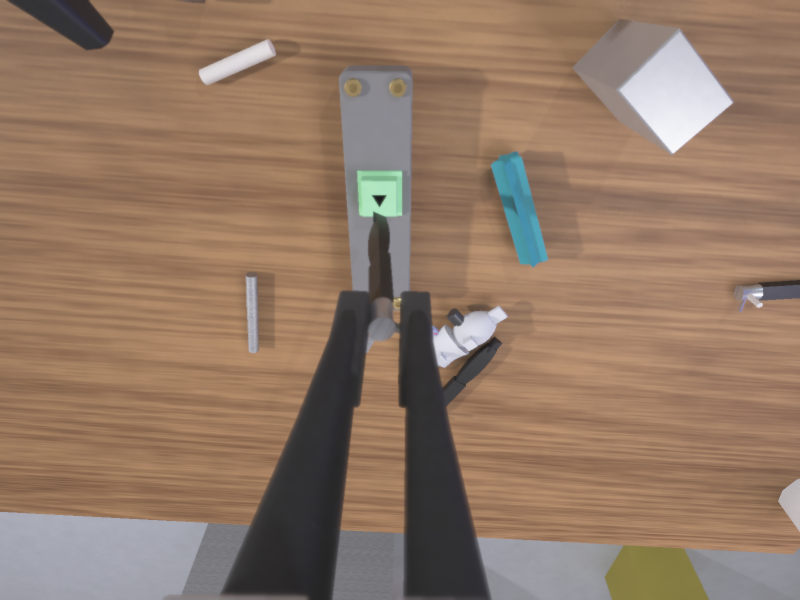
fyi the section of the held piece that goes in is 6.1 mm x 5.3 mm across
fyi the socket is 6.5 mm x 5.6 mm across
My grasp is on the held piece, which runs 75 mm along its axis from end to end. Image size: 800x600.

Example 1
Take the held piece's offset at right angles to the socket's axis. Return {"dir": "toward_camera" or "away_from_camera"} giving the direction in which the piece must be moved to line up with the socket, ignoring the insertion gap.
{"dir": "toward_camera"}
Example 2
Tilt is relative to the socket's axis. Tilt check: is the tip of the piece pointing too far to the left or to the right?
left
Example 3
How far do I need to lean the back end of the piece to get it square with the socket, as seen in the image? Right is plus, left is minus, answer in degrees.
-4°
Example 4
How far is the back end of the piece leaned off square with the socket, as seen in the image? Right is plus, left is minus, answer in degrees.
4°
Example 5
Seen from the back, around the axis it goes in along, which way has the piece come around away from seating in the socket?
Clockwise
